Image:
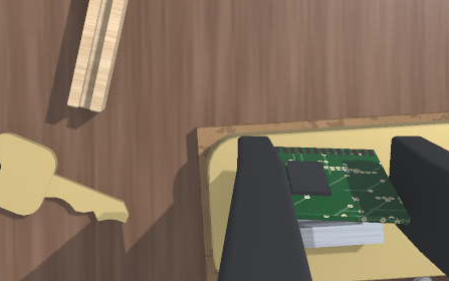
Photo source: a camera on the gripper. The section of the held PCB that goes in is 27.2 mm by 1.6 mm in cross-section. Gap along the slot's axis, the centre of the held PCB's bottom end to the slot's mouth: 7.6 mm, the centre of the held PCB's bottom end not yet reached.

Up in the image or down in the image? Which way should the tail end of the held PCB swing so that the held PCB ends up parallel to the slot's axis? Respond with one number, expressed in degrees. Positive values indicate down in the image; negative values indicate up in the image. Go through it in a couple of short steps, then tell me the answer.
Leading end at (320, 150)
30 mm back along its center line: (341, 212)
If it were straight, that would be at (358, 172)
The difference has a component of 41.5 px down in the image
At about 4.64 px/mm, that's 41.5 / 4.64 = 8.9 mm
Its tail end leans asin(8.9 / 30) = 17° that way, so its leading end points up in the image
Final answer: -17

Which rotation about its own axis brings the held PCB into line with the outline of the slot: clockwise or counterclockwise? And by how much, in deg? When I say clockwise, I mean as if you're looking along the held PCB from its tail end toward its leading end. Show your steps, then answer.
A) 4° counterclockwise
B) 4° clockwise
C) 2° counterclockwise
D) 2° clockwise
Across its leading end, its midline runs from (269, 148) to (373, 151)
Matched to the slot, that would run from (269, 151) to (373, 149)
So it's rolled about 4° clockwise
Final answer: A

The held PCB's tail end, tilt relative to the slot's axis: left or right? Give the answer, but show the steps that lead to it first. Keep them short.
Leading end at (320, 150)
30 mm back along its center line: (341, 212)
If it were straight, that would be at (358, 172)
The difference has a component of 14.4 px left
At about 4.65 px/mm, that's 14.4 / 4.65 = 3.1 mm
Its tail end leans asin(3.1 / 30) = 6° that way, so its leading end points right
Final answer: left

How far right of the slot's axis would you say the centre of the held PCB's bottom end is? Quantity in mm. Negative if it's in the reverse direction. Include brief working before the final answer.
Leading end at (320, 150), slot at (313, 223)
Gap along the axis ≈ 7.6 mm
Pushed straight in, it lands at (313, 145)
Its miss has a component of 0.4 px left
Scale that way ≈ 3.55 px/mm
Offset = 0.4 / 3.55 = 0.1 mm
Final answer: -0.1

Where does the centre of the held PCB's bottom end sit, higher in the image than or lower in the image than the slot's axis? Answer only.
higher

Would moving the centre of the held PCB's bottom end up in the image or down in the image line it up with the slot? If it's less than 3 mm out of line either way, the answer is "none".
down

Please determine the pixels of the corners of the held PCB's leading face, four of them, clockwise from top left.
(269, 146), (373, 149), (372, 154), (269, 151)

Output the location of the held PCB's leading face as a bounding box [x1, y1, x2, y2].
[269, 146, 373, 154]

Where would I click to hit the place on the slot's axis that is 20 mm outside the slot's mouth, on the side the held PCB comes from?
(334, 247)
